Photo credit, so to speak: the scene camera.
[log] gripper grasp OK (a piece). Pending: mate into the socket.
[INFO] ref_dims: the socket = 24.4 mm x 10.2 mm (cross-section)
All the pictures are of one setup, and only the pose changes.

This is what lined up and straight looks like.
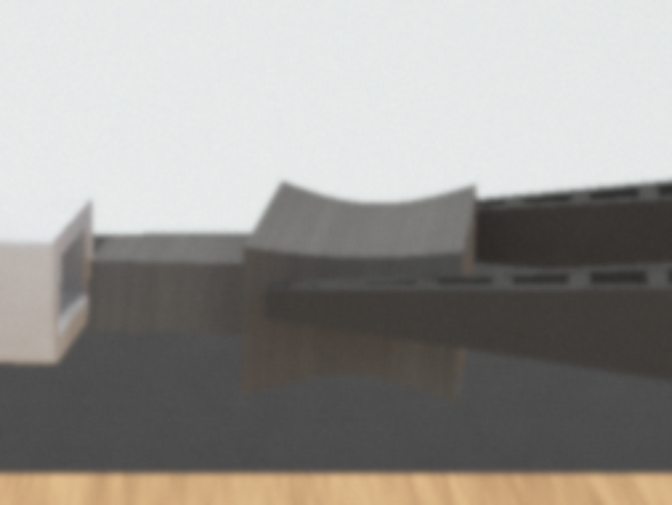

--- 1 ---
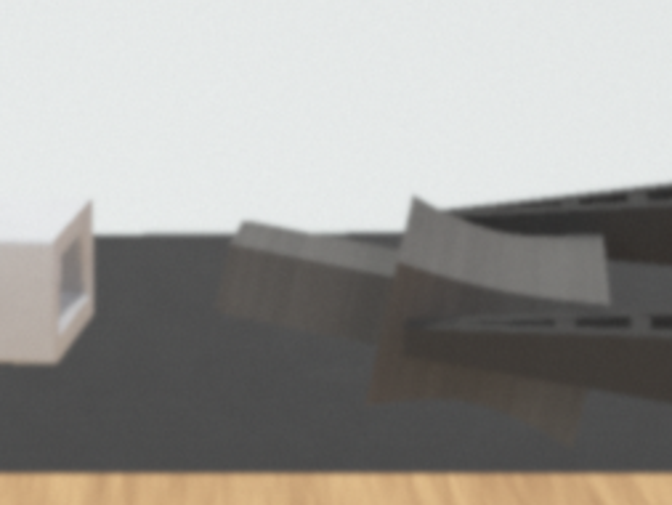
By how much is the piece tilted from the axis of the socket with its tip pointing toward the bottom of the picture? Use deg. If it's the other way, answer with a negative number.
-10

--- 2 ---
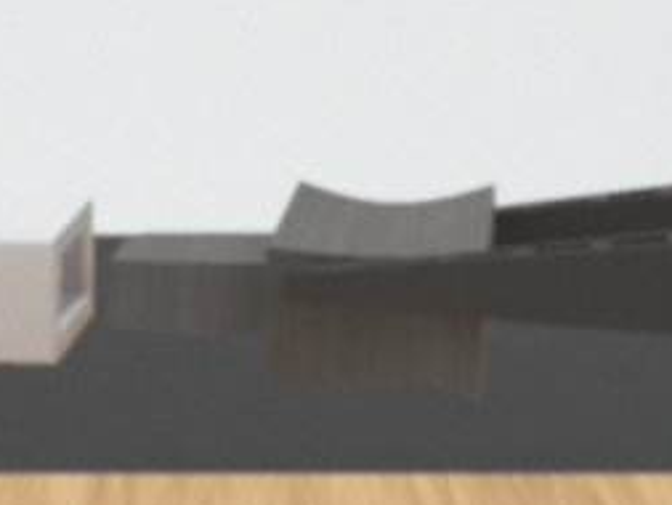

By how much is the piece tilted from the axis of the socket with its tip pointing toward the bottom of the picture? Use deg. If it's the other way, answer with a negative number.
0

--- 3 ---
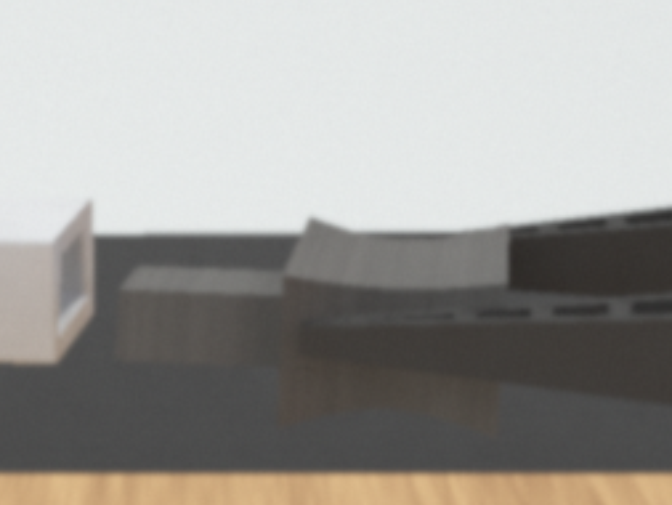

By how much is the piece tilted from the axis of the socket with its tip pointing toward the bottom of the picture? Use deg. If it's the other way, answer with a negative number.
-1

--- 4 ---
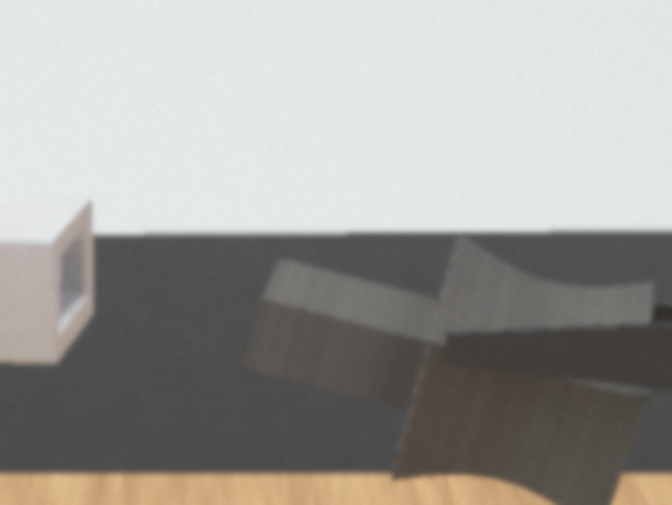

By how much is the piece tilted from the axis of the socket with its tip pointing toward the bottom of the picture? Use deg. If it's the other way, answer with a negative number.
-13

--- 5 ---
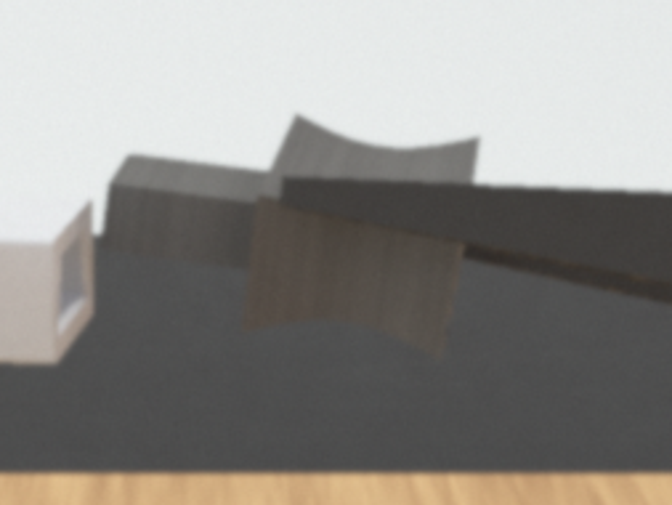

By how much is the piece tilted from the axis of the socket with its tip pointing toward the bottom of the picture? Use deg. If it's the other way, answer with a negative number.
-6

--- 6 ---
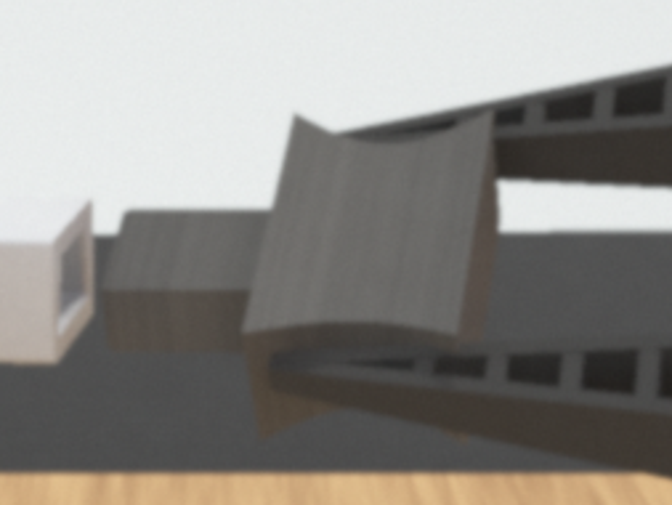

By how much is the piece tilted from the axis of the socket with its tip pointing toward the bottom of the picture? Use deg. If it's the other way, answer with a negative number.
1

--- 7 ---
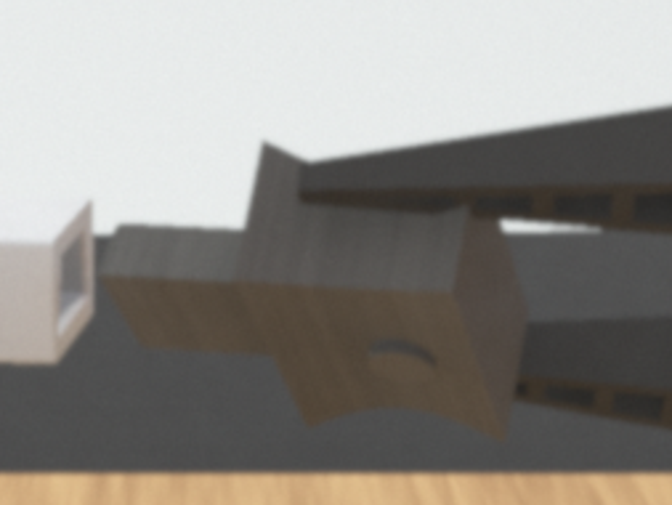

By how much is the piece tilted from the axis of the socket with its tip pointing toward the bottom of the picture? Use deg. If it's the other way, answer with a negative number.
-2
